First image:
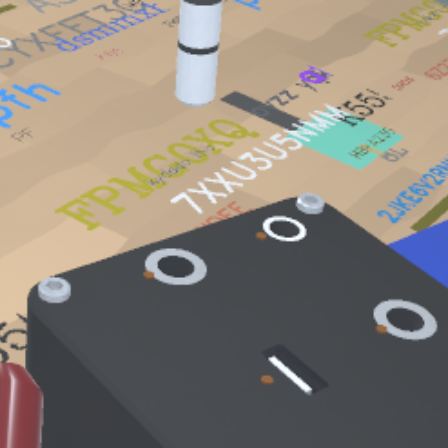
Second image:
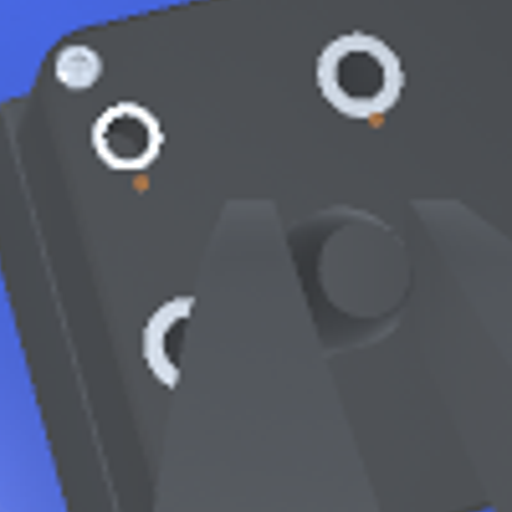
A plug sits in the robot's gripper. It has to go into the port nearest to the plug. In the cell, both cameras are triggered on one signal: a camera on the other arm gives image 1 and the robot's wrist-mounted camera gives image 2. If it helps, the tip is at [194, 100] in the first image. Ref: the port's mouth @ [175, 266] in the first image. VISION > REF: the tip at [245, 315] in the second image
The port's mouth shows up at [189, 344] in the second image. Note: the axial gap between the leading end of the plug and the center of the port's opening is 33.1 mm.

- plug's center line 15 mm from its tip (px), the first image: [201, 7]
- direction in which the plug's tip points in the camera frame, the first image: [-0.03, 0.71, 0.70]
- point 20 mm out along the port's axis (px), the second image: [220, 320]
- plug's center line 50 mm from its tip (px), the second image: [358, 272]
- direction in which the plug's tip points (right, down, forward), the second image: [-0.15, 0.28, 0.95]
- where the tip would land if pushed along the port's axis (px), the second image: [192, 355]
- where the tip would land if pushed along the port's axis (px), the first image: [169, 268]
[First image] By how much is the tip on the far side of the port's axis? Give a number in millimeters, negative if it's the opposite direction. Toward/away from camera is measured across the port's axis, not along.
-0.8
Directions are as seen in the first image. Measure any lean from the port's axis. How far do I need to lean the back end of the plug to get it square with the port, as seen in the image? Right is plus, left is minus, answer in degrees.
4°
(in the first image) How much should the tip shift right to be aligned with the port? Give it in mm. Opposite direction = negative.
1.1
